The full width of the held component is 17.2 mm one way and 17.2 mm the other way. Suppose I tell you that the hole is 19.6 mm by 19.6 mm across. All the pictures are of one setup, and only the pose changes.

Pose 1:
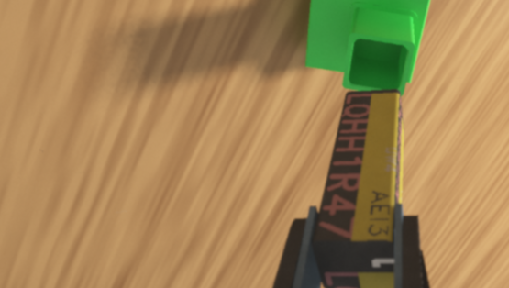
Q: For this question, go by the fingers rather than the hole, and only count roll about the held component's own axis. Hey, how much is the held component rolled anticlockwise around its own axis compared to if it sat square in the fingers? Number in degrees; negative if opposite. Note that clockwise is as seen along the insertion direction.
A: 0

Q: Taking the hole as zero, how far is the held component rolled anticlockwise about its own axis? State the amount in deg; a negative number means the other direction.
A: 15

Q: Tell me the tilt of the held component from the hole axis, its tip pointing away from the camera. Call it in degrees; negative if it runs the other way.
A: -1

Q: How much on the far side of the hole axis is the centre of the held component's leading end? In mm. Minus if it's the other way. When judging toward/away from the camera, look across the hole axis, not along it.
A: 2.0

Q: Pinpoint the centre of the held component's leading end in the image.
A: (375,112)

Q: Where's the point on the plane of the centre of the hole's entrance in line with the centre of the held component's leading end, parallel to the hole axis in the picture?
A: (377,70)

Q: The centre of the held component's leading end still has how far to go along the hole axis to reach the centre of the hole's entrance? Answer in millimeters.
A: 26.3 mm

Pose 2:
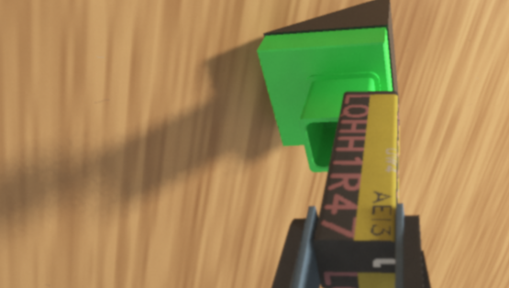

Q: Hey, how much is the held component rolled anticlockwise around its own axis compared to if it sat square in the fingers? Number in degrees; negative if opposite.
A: -3

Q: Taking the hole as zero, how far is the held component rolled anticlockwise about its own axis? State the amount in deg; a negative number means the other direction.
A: -3

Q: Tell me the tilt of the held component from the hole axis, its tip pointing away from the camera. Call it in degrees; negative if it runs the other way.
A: 0

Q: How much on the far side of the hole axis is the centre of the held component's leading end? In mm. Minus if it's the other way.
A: -15.7

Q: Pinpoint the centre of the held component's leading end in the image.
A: (372,113)

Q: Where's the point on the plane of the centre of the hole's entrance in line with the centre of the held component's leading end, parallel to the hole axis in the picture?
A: (372,112)

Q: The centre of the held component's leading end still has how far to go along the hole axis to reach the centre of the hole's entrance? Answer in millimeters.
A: 0.6 mm

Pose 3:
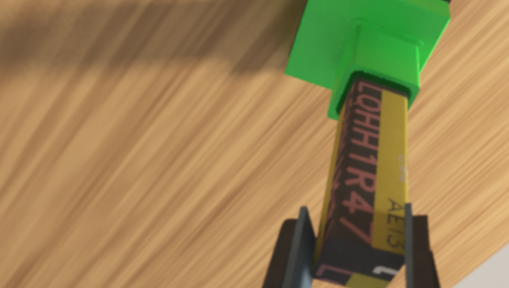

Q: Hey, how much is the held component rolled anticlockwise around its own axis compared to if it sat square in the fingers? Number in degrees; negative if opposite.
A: -27

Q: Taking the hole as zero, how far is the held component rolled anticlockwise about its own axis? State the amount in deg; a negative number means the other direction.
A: 0

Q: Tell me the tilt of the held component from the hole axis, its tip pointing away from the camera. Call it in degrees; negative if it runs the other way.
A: 0

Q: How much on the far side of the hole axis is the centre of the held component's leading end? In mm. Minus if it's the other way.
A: 0.4

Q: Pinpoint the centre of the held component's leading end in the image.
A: (372,105)

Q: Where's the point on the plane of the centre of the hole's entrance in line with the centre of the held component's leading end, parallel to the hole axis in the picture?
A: (372,103)

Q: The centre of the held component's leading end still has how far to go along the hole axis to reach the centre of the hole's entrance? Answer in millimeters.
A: 0.8 mm

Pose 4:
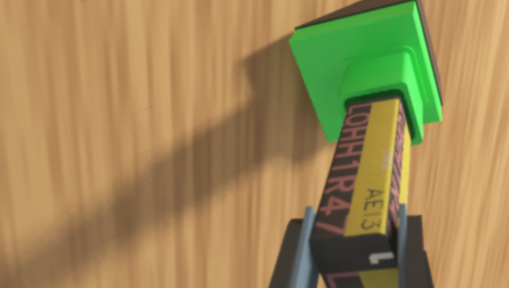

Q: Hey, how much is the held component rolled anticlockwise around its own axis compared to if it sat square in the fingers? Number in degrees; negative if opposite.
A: 9

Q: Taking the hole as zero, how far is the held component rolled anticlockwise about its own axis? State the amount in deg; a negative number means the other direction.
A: -2

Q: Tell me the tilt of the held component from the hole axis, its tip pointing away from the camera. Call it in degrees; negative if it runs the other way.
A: -1

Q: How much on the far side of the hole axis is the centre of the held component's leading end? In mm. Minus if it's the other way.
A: 0.3

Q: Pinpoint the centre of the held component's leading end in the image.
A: (379,122)

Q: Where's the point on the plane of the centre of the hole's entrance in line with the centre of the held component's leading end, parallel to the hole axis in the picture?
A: (379,121)

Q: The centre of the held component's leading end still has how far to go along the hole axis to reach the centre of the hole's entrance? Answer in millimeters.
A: 0.5 mm
